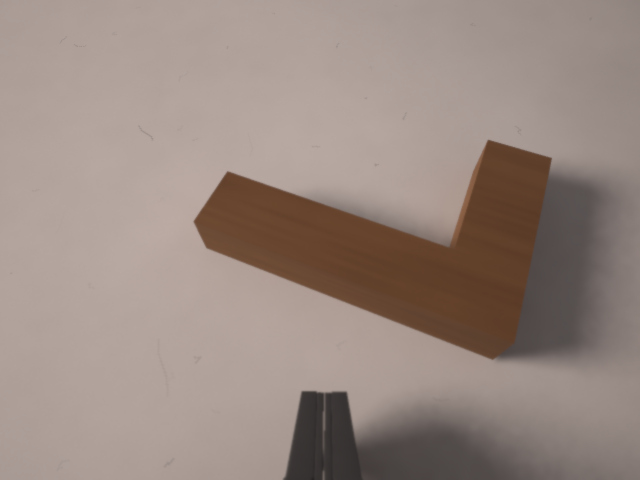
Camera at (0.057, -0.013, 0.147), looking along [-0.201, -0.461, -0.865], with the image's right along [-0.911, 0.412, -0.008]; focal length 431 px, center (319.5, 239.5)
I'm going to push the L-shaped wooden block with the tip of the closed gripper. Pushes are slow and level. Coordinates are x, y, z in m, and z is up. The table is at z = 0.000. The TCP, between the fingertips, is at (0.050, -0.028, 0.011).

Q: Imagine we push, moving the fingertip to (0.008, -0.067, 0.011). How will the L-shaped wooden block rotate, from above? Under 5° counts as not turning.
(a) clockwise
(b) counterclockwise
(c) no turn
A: c

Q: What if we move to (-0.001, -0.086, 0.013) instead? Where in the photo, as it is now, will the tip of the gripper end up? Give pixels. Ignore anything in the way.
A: (383, 210)

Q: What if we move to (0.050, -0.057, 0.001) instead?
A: (290, 344)

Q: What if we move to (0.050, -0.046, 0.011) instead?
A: (300, 369)
